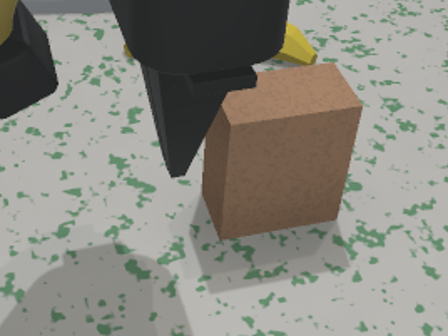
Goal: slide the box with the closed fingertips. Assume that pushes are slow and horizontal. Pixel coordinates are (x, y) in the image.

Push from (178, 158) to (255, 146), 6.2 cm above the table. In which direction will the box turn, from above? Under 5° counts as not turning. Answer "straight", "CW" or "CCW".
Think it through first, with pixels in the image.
In the image, it goes mostly right.
The center of mass is at (276, 152). Projected to the push's height, it's at (280, 119).
The push's line passes below the center of mass.
Pushing right, below the center of mass, turns it counterclockwise.
Answer: CCW
